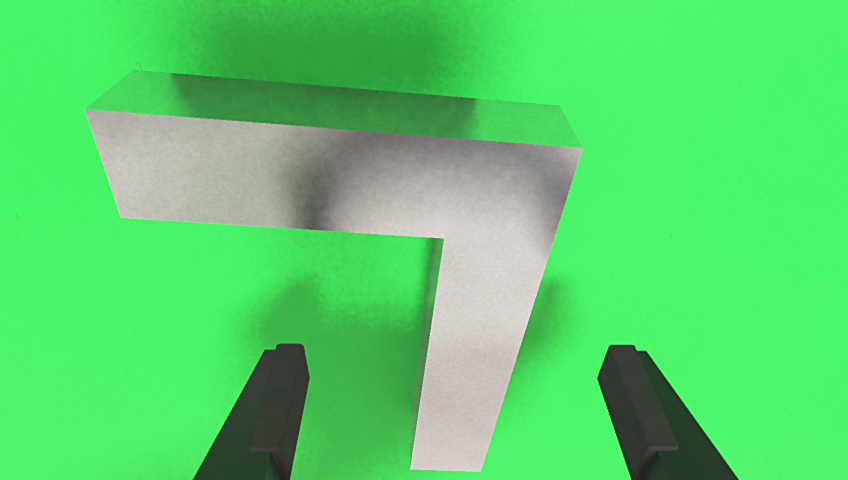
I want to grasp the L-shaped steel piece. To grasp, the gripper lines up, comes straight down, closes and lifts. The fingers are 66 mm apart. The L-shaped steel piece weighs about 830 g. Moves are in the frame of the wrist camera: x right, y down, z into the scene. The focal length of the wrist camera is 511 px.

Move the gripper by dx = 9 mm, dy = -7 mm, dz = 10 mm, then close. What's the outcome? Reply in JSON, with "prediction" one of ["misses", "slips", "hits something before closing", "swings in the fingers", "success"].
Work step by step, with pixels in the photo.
Open fingertips: (356, 323) and (625, 324)
Their height above the table: 28 mm
Way in: clear.
Between the pads: nothing. They close 7 mm short of it.
Answer: {"prediction": "misses"}

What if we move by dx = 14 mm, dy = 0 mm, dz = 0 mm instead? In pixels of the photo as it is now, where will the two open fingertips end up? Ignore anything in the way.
(368, 360) and (662, 361)

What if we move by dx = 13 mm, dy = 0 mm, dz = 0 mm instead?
(367, 360) and (661, 361)

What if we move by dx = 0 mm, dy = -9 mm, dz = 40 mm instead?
(337, 298) and (556, 299)
